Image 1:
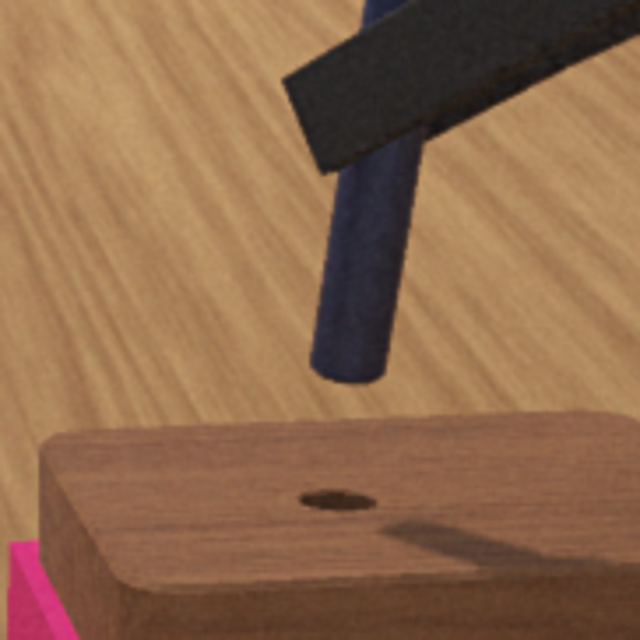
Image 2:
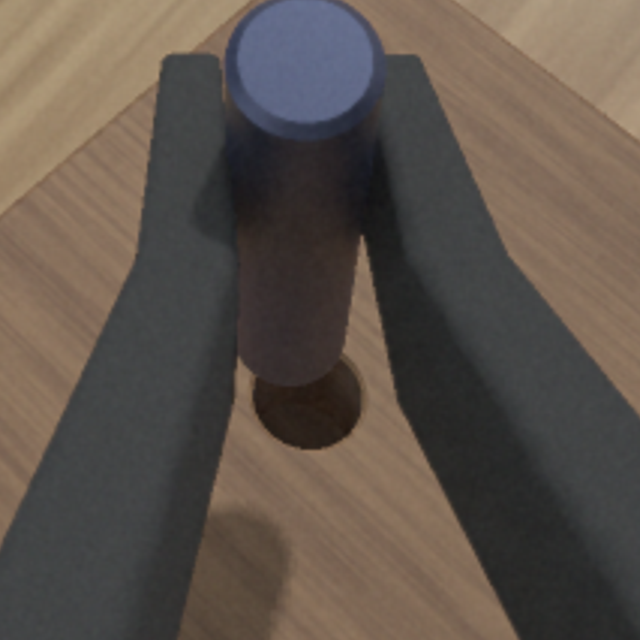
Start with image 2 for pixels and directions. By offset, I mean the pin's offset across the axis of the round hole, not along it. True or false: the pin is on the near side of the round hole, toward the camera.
True

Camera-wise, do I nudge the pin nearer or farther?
farther

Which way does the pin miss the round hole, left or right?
left

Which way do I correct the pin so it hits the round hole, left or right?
right

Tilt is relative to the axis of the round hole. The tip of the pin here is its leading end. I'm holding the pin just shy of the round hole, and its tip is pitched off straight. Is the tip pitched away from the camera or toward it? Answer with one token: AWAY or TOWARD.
AWAY

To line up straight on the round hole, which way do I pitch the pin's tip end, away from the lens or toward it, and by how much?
Toward the lens, 9°
